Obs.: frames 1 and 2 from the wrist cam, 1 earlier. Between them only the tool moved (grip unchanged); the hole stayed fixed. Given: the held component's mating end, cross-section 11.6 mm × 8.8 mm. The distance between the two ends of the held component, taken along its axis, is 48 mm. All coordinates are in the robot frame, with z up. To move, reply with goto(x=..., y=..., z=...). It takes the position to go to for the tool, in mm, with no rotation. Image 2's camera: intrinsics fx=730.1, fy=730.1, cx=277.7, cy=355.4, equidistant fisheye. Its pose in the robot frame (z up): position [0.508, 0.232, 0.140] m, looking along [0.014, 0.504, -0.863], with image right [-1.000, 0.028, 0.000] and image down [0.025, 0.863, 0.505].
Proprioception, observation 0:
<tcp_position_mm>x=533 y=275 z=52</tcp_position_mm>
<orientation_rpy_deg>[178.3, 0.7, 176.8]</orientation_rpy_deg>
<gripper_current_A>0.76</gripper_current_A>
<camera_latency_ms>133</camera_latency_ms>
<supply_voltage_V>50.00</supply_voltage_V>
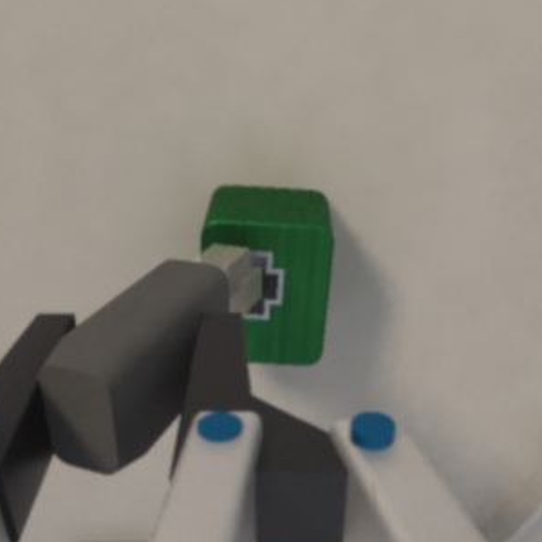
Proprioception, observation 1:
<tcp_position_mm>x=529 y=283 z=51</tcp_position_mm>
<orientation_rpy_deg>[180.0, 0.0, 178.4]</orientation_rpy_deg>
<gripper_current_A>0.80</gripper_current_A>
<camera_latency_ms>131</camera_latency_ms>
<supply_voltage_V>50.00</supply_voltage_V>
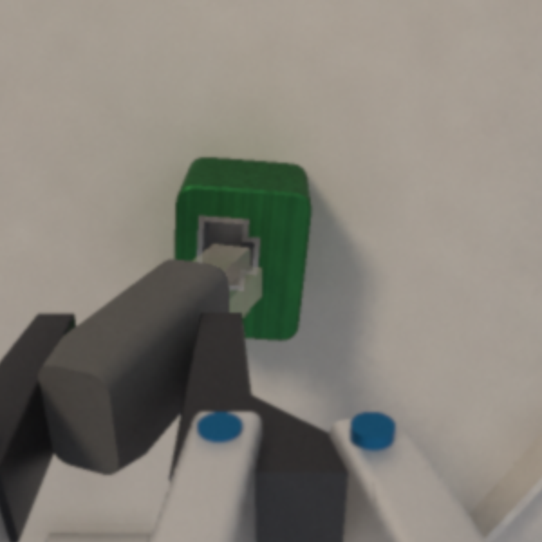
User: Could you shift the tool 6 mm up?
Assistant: goto(x=529, y=283, z=57)
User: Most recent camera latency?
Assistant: 131 ms
